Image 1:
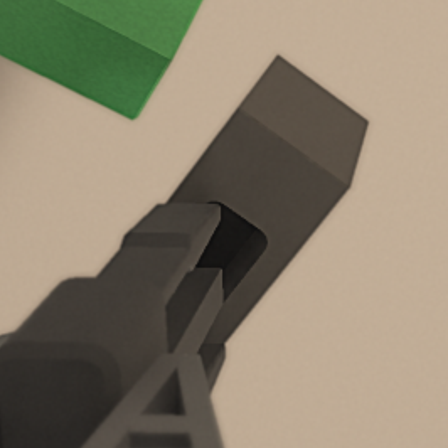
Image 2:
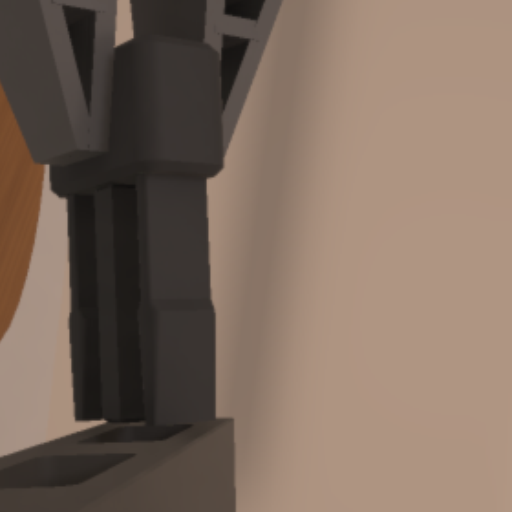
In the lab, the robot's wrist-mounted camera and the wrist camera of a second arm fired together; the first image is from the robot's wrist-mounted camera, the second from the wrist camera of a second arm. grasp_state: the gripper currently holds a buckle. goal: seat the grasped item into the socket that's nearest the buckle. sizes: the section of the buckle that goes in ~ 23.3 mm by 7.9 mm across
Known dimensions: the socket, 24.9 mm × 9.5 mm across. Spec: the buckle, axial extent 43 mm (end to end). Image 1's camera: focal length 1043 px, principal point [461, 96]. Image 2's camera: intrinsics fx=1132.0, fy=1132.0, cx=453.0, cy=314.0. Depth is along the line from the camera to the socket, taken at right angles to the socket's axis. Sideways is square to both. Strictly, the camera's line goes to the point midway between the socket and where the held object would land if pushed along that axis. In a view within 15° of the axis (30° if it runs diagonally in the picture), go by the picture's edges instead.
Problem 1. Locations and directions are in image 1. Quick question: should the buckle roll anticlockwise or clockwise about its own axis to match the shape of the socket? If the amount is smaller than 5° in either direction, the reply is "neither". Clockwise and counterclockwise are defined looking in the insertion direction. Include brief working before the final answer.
Across its leading end, its midline runs from [160, 282] to [223, 283]
Matched to the socket, that would run from [165, 264] to [217, 301]
So it's rolled about 37° anticlockwise
So: Clockwise
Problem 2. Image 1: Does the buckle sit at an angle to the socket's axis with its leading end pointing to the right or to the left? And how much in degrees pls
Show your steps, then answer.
Leading end at [191, 283]
20 mm back along its center line: [142, 362]
If it were straight, that would be at [145, 364]
The difference has a component of 3.5 px to the left
At about 9.56 px/mm, that's 3.5 / 9.56 = 0.4 mm
Its rear end leans asin(0.4 / 20) = 1° that way, so its leading end points to the right
So: 1° right
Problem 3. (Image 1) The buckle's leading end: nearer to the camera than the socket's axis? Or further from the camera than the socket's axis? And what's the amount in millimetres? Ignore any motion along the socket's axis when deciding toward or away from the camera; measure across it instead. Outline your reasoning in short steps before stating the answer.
Image 1: leading end at [191, 283], socket at [185, 290]
Image 2: leading end at [142, 420], socket at [140, 433]
Let g be the gap along the axis, d the offset away from image 1's camera, and s the offset to the right in image 1
s ≈ 0.2 mm
In image 1 it looks -1.1 mm out along the axis: 0.48 g + 0.87 d = -1.1
In image 2 it looks 1.4 mm out along the axis: 1.0 g - 0.07 d = 1.4
Solving: g = 1.3 mm, d = -2.0 mm
So: 2.0 mm nearer
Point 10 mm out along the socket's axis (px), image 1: [164, 328]
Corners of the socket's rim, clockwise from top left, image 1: [210, 195], [274, 239], [161, 381], [99, 340]
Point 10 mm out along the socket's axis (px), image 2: [138, 347]
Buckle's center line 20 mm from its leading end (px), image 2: [136, 252]
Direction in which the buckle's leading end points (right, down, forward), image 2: [0.04, 1.00, -0.02]
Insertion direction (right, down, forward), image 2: [0.02, 1.00, -0.02]
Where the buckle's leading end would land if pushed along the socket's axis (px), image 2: [142, 431]
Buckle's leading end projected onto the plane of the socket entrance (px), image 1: [194, 278]
